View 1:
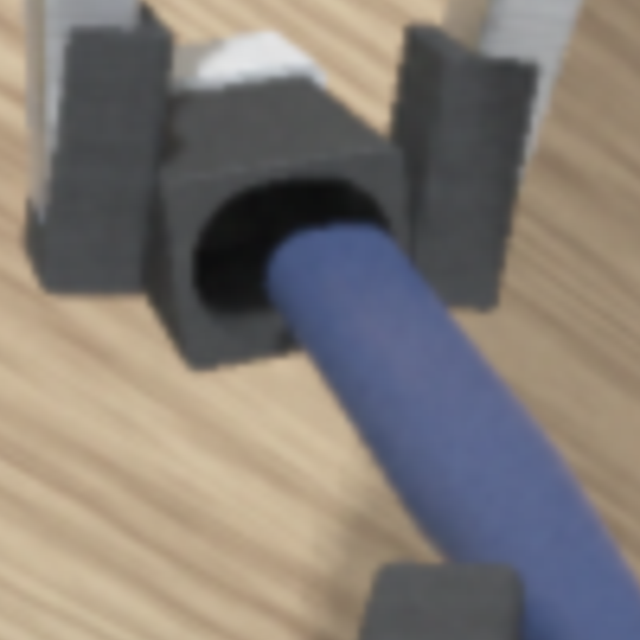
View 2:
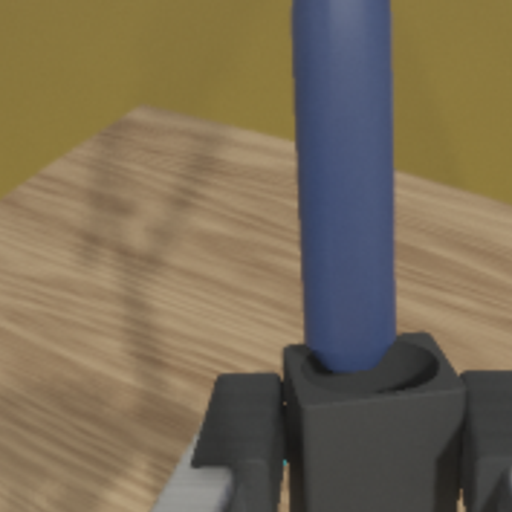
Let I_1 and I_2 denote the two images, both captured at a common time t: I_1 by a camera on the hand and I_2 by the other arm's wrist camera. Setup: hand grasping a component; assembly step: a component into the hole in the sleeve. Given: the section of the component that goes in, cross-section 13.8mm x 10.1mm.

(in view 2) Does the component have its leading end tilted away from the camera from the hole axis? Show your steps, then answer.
If it were straight, the component would be seen about 63° from end-on
It's seen about 68° from end-on
Its back end leans 68 - 63 = 5° away from the camera, so its leading end points toward the camera
So: No
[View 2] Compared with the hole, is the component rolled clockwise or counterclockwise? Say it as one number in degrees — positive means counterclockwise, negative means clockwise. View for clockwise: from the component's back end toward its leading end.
-2
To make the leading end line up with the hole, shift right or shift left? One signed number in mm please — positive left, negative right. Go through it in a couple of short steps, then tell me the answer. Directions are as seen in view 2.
Leading end at (351, 363), hole at (370, 365)
Gap along the axis ≈ 0.4 mm
Pushed straight in, it lands at (351, 366)
Its miss has a component of 19.6 px left
Scale that way ≈ 6.6 px/mm
Offset = 19.6 / 6.6 = 3.0 mm
So: -3.0
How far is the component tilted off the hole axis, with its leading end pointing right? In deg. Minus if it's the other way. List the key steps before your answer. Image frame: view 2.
Leading end at (351, 363)
50 mm back along its center line: (341, 26)
If it were straight, that would be at (349, 29)
The difference has a component of 8.8 px left
At about 7.46 px/mm, that's 8.8 / 7.46 = 1.2 mm
Its back end leans asin(1.2 / 50) = 1° that way, so its leading end points right
So: 1
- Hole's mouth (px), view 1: (293, 260)
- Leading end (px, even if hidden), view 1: (323, 260)
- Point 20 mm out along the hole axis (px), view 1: (346, 321)
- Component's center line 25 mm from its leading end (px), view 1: (396, 361)
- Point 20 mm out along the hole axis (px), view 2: (371, 241)
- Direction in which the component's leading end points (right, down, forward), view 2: [0.02, 0.90, 0.44]
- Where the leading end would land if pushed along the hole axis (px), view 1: (322, 258)
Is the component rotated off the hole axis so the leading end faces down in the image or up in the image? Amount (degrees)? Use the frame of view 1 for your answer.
5° up
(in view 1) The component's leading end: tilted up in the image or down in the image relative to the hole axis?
Up
